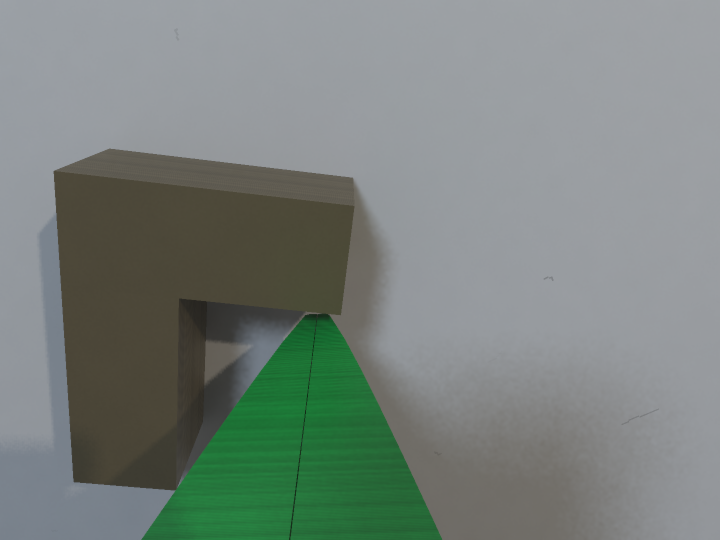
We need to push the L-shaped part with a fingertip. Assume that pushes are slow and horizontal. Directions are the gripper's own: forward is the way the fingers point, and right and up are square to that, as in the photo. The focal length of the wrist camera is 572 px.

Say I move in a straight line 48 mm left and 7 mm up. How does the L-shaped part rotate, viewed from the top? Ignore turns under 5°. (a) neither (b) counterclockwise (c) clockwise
a

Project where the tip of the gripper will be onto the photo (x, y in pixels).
(141, 300)

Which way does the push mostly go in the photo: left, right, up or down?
left

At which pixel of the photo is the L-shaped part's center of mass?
(182, 294)

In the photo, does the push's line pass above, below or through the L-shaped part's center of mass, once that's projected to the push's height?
Through it

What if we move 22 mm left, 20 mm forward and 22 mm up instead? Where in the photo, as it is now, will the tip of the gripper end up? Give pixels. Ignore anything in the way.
(244, 226)

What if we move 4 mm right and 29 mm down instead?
(334, 406)

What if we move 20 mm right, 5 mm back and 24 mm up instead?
(389, 240)

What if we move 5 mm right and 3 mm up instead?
(336, 308)
